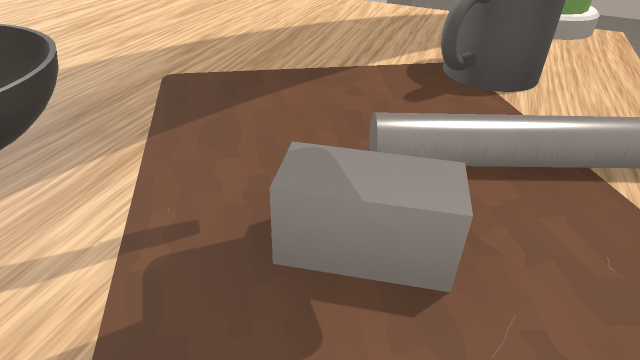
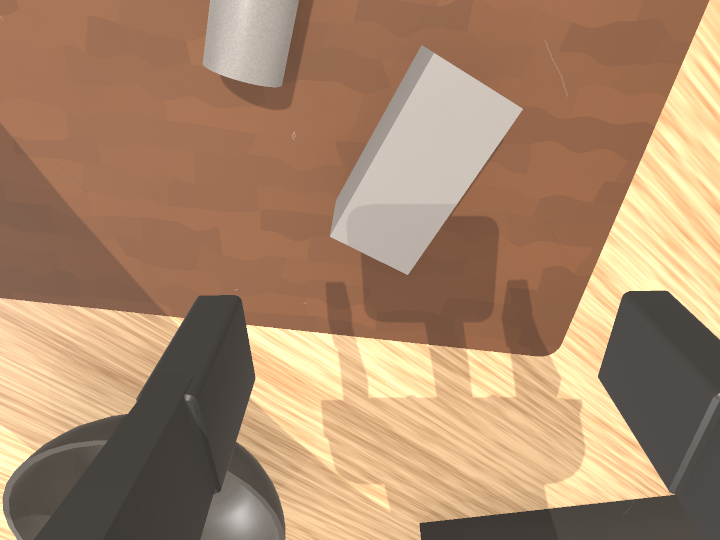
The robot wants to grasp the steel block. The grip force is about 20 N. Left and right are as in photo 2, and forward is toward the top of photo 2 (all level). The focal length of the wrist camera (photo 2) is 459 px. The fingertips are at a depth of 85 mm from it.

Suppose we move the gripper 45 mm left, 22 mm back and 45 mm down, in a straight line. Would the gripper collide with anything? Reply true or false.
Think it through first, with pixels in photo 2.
Path of the gripper's tip: (427, 338) to (251, 301)
Height above the table: 115 mm to 70 mm
Nothing is in the way.
Answer: false

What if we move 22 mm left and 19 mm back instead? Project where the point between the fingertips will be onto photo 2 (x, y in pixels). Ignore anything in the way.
(315, 409)

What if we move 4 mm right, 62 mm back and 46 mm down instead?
(412, 399)

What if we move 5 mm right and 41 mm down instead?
(430, 241)
